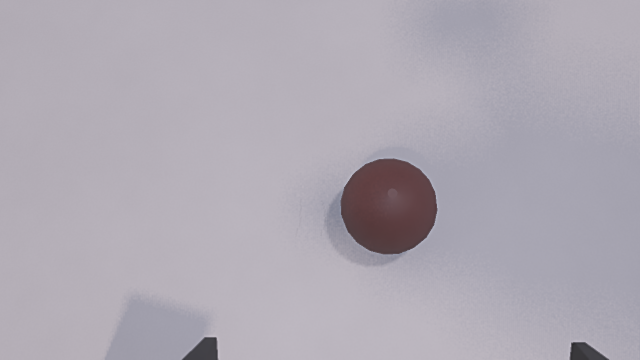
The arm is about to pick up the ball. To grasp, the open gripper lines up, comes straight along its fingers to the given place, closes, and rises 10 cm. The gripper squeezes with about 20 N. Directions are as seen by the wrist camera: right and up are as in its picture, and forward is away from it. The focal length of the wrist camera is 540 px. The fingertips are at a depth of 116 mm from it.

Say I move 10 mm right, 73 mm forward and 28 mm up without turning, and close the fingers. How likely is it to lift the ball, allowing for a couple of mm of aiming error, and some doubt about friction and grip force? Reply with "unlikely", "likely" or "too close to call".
unlikely

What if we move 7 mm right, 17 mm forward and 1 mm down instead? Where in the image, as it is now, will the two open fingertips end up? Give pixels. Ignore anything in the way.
[257, 337] and [564, 341]

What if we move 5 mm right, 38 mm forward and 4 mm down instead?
[261, 325] and [526, 329]

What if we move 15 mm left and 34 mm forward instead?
[186, 314] and [456, 317]
